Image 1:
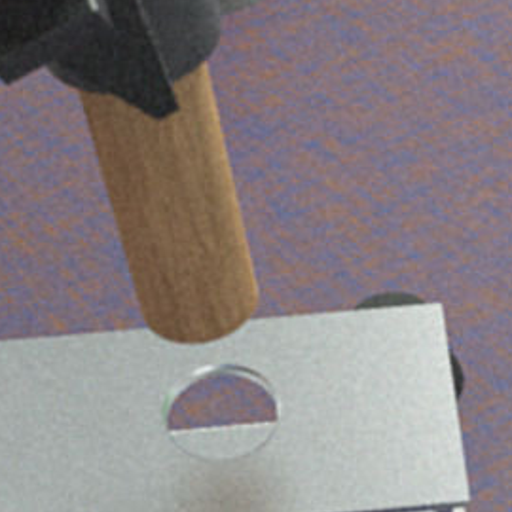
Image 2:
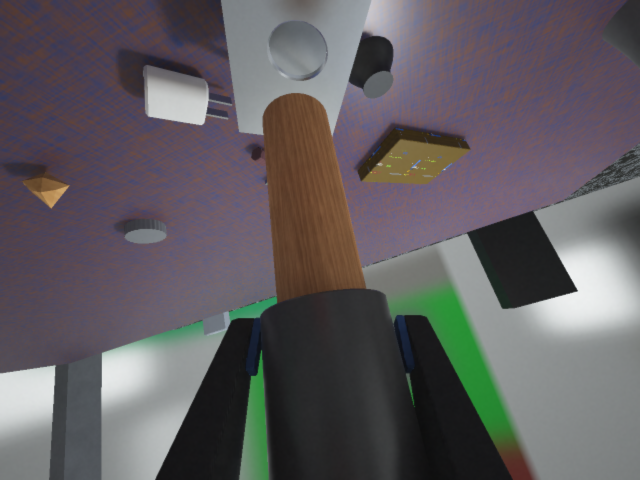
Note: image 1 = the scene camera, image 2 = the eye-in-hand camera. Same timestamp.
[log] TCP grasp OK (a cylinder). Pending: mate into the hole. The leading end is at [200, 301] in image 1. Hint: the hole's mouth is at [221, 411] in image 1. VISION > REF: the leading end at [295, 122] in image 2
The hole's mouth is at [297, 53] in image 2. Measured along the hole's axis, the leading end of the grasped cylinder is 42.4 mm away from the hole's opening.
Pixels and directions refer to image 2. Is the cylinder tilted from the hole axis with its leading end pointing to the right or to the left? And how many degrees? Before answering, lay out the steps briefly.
Leading end at [295, 122]
50 mm back along its center line: [312, 234]
If it were straight, that would be at [291, 240]
The difference has a component of 20.7 px to the right
At about 3.12 px/mm, that's 20.7 / 3.12 = 6.6 mm
Its back end leans asin(6.6 / 50) = 8° that way, so its leading end points to the left
Final answer: left, 8°
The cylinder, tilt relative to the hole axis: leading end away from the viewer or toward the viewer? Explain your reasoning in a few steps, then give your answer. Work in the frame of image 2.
Leading end at [295, 122]
50 mm back along its center line: [312, 234]
If it were straight, that would be at [291, 240]
The difference has a component of 4.6 px toward the viewer
At about 1.2 px/mm, that's 4.6 / 1.2 = 3.8 mm
Its back end leans asin(3.8 / 50) = 4° that way, so its leading end points away from the viewer
Final answer: away
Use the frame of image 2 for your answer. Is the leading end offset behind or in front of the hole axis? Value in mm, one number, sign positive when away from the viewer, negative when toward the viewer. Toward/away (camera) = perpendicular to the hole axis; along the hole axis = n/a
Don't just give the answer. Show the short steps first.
Image 2: leading end at [295, 122], hole at [297, 53]
Image 1: leading end at [200, 301], hole at [221, 411]
Let g be the gap along the axis, d the offset away from image 2's camera, and s the offset to the right in image 2
s ≈ 0.1 mm
In image 2 it looks 22.7 mm out along the axis: 0.56 g + 0.83 d = 22.7
In image 1 it looks -1.3 mm across the axis (right is positive): 1.0 d = -1.3
Solving: g = 42.5 mm, d = -1.3 mm
Final answer: -1.3
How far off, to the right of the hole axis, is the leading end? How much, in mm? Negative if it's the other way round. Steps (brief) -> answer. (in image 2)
Leading end at [295, 122], hole at [297, 53]
Gap along the axis ≈ 42.4 mm
Pushed straight in, it lands at [297, 50]
Its miss has a component of 0.1 px to the right
Scale that way ≈ 2.23 px/mm
Offset = 0.1 / 2.23 = 0.0 mm
Final answer: 0.0
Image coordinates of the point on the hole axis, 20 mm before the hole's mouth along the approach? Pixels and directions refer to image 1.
[214, 361]
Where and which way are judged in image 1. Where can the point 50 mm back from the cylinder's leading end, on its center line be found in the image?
[155, 128]
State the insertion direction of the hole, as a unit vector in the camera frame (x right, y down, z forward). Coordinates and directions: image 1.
[-0.05, 0.57, 0.82]
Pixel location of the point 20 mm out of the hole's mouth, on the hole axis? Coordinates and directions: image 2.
[296, 84]
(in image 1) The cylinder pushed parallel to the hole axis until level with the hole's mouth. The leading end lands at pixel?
[216, 412]
